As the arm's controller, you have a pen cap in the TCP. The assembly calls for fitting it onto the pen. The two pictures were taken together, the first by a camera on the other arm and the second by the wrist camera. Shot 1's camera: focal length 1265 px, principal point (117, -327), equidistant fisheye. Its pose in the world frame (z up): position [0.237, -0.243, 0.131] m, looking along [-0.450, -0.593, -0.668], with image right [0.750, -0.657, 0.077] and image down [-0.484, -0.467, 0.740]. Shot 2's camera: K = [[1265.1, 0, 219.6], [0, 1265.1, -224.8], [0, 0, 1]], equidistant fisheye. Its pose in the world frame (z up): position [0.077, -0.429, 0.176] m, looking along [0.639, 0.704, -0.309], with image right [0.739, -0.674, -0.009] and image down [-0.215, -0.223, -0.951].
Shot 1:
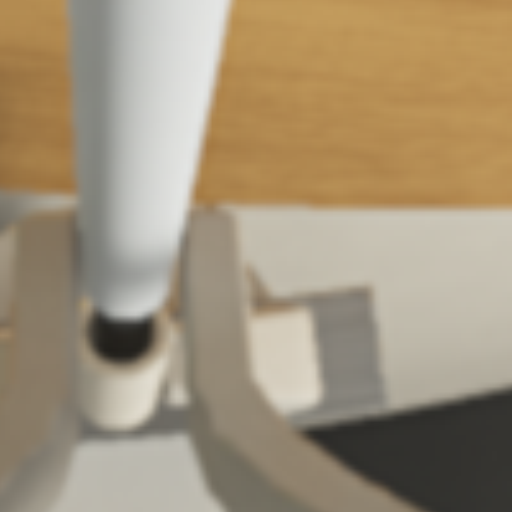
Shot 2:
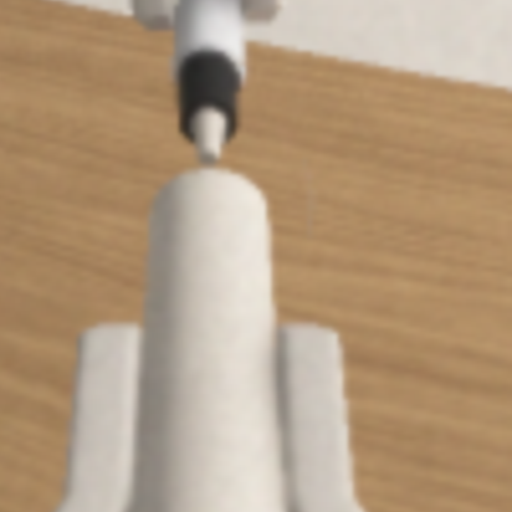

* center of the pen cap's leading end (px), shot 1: (120, 331)
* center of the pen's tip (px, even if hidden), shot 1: (122, 314)
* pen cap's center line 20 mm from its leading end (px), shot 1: (118, 362)
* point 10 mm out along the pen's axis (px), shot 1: (120, 332)
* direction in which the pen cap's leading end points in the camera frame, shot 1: [0.01, -0.66, -0.75]
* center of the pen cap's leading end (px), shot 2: (208, 214)
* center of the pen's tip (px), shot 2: (208, 158)
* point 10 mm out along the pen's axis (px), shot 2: (208, 217)
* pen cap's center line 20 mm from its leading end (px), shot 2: (208, 355)
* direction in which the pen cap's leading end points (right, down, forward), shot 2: [-0.01, -0.32, 0.95]
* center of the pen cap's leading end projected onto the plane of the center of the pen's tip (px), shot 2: (208, 158)
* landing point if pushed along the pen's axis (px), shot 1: (122, 314)
